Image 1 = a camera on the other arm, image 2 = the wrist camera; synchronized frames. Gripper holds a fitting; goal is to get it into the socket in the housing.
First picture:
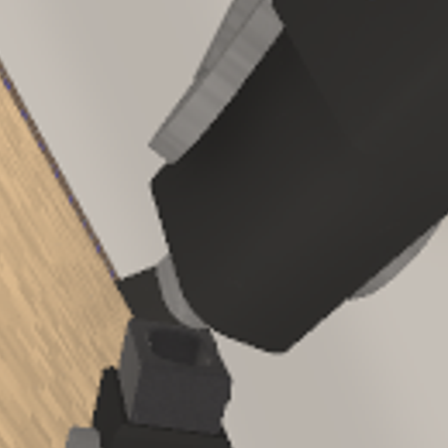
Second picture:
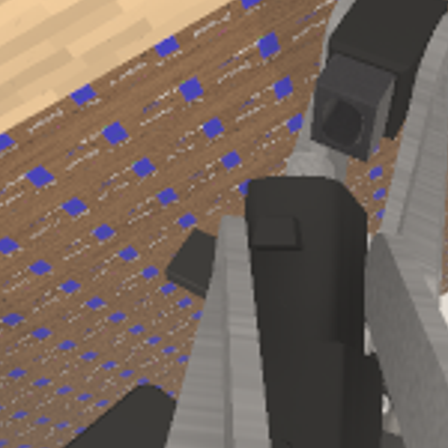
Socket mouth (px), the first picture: (177, 345)
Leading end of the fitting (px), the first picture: (181, 295)
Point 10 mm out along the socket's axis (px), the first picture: (198, 257)
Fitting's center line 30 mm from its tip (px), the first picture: (409, 65)
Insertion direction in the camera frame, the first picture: [-0.14, 0.92, 0.36]
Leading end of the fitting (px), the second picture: (311, 162)
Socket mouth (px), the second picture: (340, 124)
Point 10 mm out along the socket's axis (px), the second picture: (309, 173)
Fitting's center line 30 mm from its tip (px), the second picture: (300, 379)
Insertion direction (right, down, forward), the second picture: [0.53, -0.69, 0.50]
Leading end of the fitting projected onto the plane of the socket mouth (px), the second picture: (330, 131)
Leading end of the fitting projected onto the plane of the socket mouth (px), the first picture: (168, 352)

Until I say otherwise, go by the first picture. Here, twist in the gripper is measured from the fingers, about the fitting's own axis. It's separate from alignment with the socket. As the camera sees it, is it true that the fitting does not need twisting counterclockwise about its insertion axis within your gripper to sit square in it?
Yes

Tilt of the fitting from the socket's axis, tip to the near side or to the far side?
Far side

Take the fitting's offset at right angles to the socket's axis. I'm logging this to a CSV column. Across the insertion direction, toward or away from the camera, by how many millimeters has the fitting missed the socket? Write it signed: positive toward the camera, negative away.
2.6

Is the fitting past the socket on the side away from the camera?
No

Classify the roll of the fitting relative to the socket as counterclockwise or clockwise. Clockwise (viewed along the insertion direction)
Counterclockwise

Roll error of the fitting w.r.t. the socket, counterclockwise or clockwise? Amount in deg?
Counterclockwise, 14.5°

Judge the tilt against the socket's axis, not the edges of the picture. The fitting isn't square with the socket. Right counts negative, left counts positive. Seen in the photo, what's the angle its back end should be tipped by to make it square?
27.1°

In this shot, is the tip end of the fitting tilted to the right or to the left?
It's tilted to the left.

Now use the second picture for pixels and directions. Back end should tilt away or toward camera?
toward

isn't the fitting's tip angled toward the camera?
yes

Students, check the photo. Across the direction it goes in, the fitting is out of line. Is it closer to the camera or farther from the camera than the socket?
Farther

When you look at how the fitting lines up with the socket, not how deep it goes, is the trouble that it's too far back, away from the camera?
Yes
